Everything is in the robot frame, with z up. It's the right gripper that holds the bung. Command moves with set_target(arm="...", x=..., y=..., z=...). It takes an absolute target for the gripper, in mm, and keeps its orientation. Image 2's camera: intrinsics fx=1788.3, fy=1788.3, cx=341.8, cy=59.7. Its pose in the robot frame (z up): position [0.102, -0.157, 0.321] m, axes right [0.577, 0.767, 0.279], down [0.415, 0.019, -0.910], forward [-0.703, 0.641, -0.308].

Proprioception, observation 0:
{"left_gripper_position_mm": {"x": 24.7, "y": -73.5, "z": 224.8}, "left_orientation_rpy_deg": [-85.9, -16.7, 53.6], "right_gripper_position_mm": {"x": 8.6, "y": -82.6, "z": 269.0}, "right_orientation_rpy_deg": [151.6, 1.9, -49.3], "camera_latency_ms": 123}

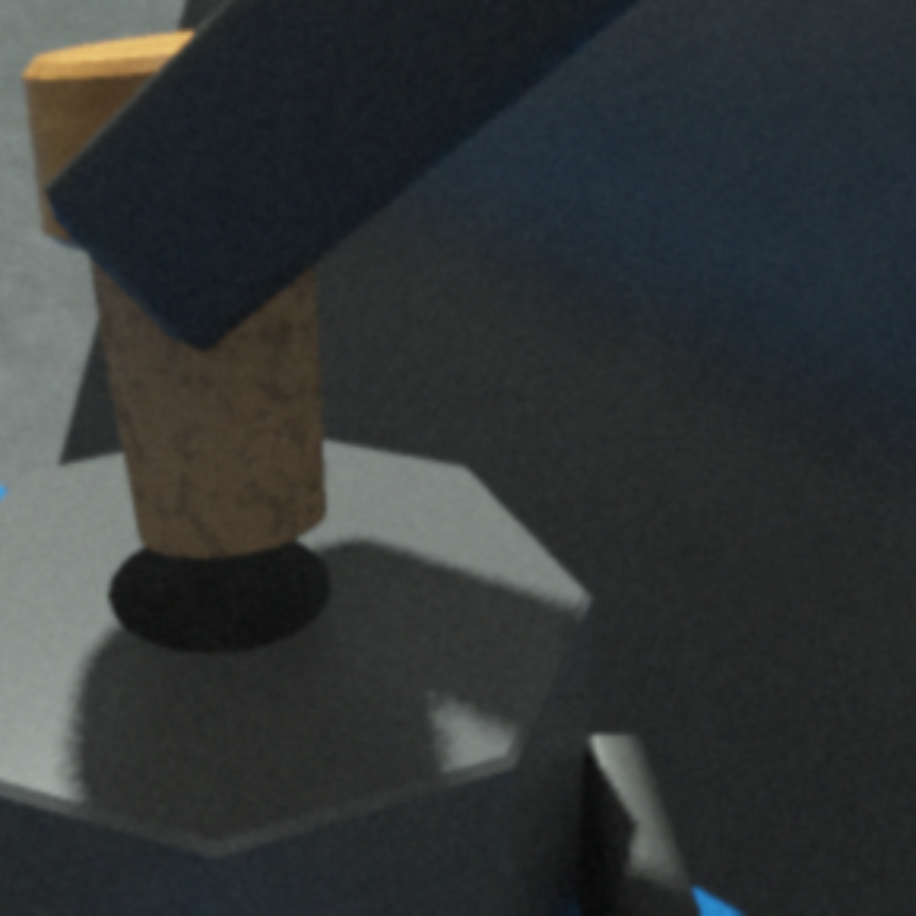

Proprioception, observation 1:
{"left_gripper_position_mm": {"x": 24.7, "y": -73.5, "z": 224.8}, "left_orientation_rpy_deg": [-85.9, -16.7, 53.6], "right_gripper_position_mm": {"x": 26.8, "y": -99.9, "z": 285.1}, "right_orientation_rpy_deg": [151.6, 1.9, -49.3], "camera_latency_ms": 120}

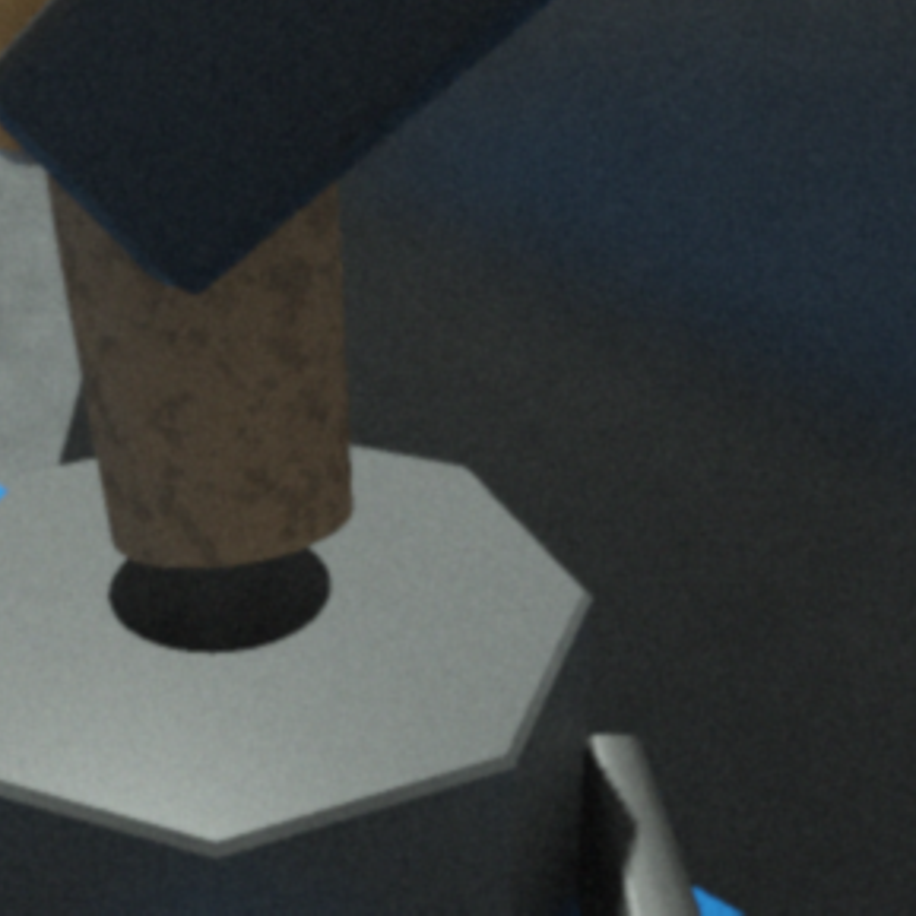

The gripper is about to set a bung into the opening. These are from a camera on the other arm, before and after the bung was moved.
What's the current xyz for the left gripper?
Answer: {"x": 24.7, "y": -73.5, "z": 224.8}
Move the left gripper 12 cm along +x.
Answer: set_target(arm="left", x=144.7, y=-73.5, z=224.8)
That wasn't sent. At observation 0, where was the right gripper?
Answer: {"x": 8.6, "y": -82.6, "z": 269.0}
